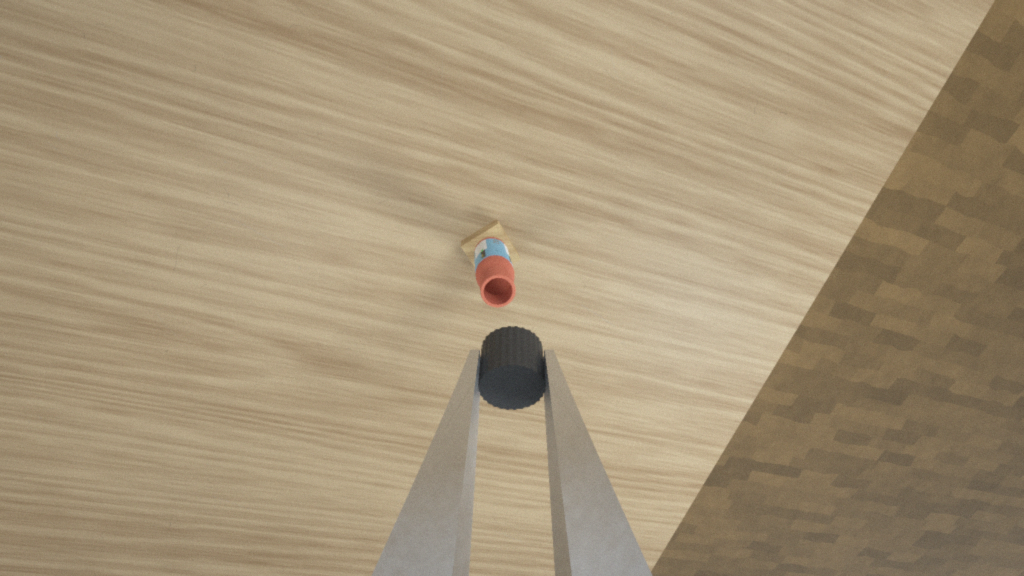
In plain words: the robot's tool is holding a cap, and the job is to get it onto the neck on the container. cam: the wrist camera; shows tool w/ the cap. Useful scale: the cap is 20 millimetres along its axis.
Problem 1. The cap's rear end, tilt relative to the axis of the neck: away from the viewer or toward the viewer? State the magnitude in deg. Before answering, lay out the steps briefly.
Leading end at (511, 348)
20 mm back along its center line: (511, 387)
If it were straight, that would be at (517, 377)
The difference has a component of 10.0 px away from the viewer
At about 2.29 px/mm, that's 10.0 / 2.29 = 4.4 mm
Its rear end leans asin(4.4 / 20) = 13° that way, so its leading end points toward the viewer
Answer: away, 13 degrees
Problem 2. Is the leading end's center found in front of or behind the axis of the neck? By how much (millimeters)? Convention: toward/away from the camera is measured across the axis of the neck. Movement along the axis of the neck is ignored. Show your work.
Leading end at (511, 348), neck at (498, 291)
Gap along the axis ≈ 61.1 mm
Pushed straight on, it lands at (500, 291)
Its miss has a component of 0.4 px away from the viewer
Scale that way ≈ 1.7 px/mm
Offset = 0.4 / 1.7 = 0.2 mm
Answer: behind, 0.2 mm
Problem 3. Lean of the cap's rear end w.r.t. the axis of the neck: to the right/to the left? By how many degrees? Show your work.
Leading end at (511, 348)
20 mm back along its center line: (511, 387)
If it were straight, that would be at (517, 377)
The difference has a component of 7.5 px to the left
At about 2.75 px/mm, that's 7.5 / 2.75 = 2.7 mm
Its rear end leans asin(2.7 / 20) = 8° that way, so its leading end points to the right
Answer: left, 8 degrees
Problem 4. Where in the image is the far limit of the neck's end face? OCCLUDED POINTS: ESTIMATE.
(501, 307)
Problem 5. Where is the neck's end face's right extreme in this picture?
(515, 288)
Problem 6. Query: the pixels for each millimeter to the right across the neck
1.8
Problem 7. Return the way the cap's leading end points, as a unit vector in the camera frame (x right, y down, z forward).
[0.00, -0.59, 0.81]
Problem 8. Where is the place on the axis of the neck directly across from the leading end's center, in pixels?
(508, 348)
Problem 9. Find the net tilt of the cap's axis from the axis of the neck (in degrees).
15 degrees
